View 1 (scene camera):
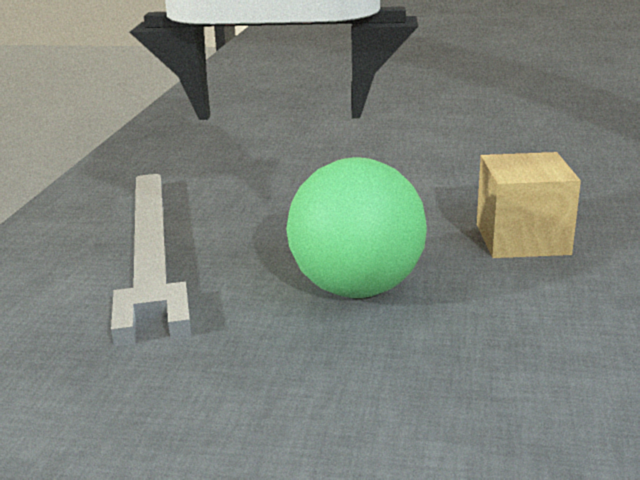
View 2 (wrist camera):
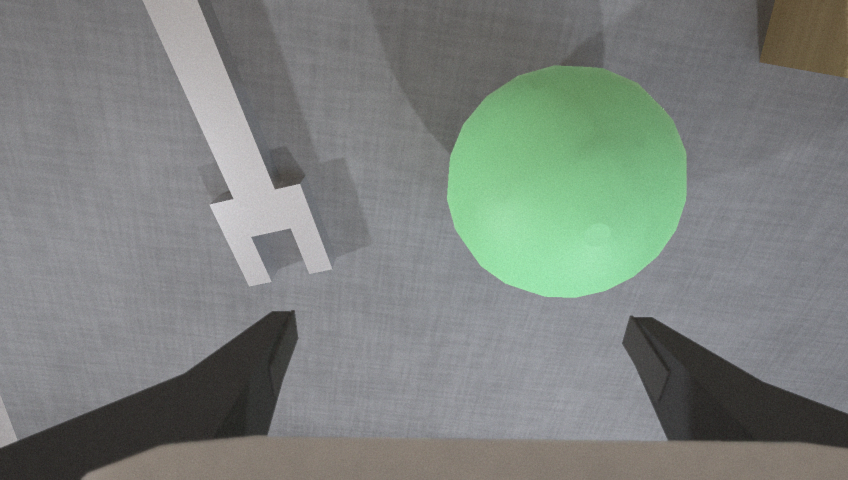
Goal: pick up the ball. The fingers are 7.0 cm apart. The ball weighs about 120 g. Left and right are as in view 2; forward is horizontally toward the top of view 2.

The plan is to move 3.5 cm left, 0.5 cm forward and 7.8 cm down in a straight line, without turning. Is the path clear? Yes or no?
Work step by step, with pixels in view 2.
Path of the gripper's tip: [462, 326] to [348, 180]
Height above the table: 10.1 cm to 2.3 cm
After 3.3 cm, a finger hits the ball at [548, 244].
Answer: No
